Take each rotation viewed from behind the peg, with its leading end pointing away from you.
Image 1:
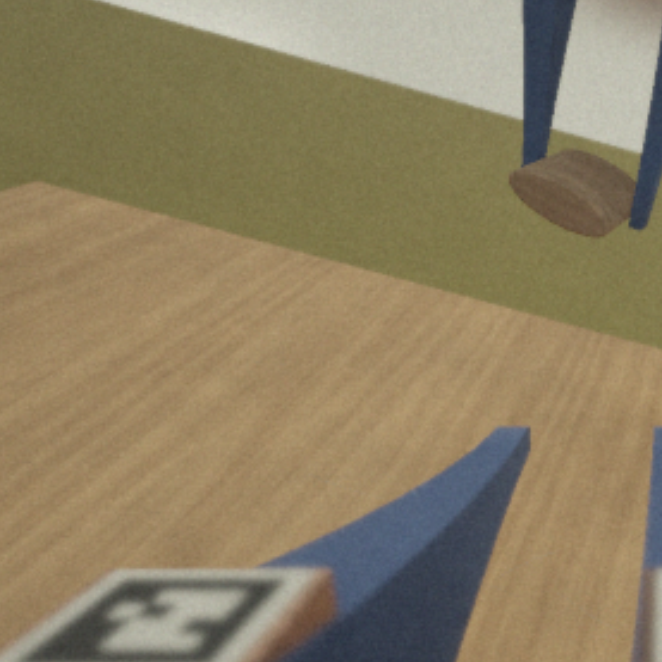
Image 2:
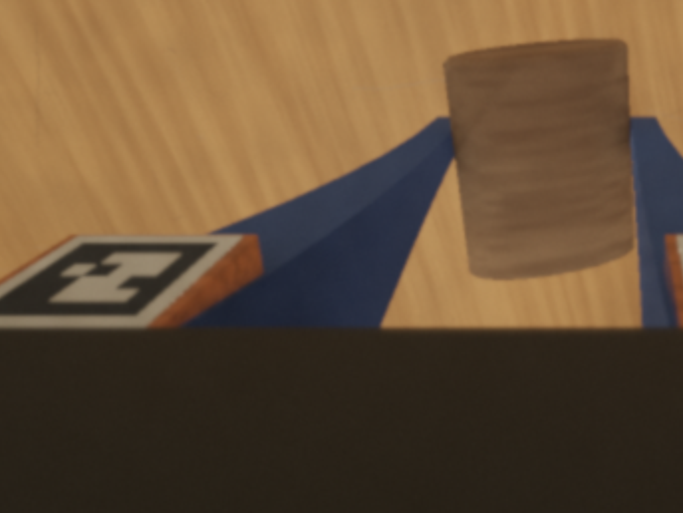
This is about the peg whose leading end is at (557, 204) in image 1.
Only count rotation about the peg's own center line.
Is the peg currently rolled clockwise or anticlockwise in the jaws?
Anticlockwise
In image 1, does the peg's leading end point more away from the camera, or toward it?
Toward
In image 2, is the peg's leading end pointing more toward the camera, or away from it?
Away
